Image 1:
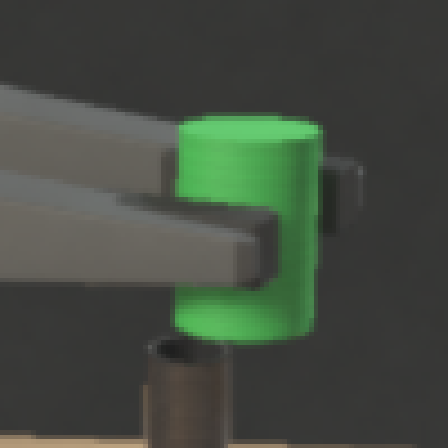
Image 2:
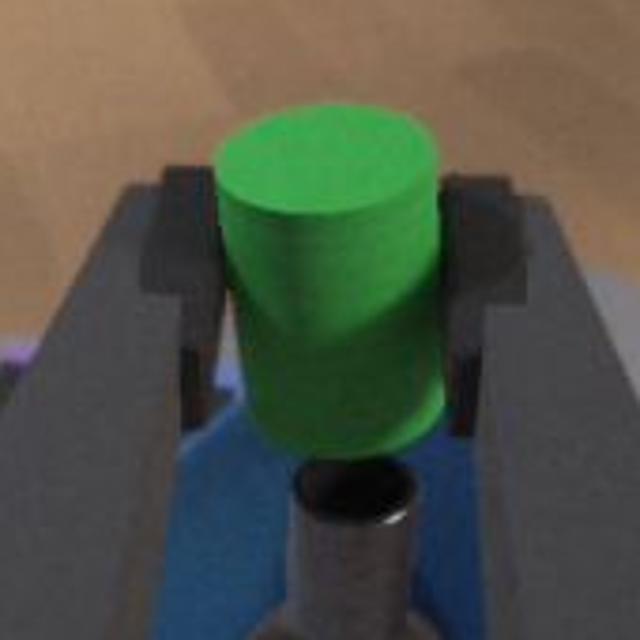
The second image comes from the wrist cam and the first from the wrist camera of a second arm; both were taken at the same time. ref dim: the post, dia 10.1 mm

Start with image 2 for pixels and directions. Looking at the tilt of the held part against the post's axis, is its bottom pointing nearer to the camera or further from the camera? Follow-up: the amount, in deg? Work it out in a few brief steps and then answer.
Bottom at (344, 397)
20 mm back along its center line: (327, 191)
If it were straight, that would be at (354, 186)
The difference has a component of 4.8 px nearer to the camera
At about 6.53 px/mm, that's 4.8 / 6.53 = 0.7 mm
Its upper end leans asin(0.7 / 20) = 2° that way, so its bottom points further from the camera
Answer: 2° further
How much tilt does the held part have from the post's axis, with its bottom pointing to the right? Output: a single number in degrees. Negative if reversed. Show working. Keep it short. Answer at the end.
Bottom at (344, 397)
20 mm back along its center line: (327, 191)
If it were straight, that would be at (354, 186)
The difference has a component of 26.6 px to the left
At about 13.53 px/mm, that's 26.6 / 13.53 = 2.0 mm
Its upper end leans asin(2.0 / 20) = 6° that way, so its bottom points to the right
Answer: +6
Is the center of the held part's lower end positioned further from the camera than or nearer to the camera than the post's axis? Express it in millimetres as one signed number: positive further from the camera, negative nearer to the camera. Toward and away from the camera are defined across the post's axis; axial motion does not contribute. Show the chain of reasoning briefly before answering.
Image 2: bottom at (344, 397), post at (355, 484)
Image 1: bottom at (243, 324), post at (189, 349)
Let g be the gap along the axis, d the offset away from image 2's camera, and s the offset to the right in image 2
s ≈ -1.2 mm
In image 2 it looks 7.2 mm out along the axis: 0.75 g + 0.66 d = 7.2
In image 1 it looks 2.9 mm out along the axis: 0.93 g - 0.17 d - 0.32 s = 2.9
Solving: g = 3.9 mm, d = 6.5 mm
Answer: +6.5
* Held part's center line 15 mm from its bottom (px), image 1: (247, 199)
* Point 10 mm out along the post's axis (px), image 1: (190, 269)
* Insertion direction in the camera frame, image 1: [0.01, 0.93, 0.37]
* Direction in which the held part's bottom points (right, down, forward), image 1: [-0.01, 0.96, 0.27]
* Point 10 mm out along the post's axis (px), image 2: (360, 386)
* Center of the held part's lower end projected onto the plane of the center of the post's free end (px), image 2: (343, 433)
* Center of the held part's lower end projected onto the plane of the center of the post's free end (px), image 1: (242, 356)
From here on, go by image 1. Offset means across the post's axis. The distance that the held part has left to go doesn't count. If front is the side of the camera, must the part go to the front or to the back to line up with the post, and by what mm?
To the back, 1.9 mm.
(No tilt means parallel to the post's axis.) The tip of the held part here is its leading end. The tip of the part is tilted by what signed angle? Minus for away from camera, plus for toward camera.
+6°
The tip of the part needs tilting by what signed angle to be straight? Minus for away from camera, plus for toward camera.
-6°
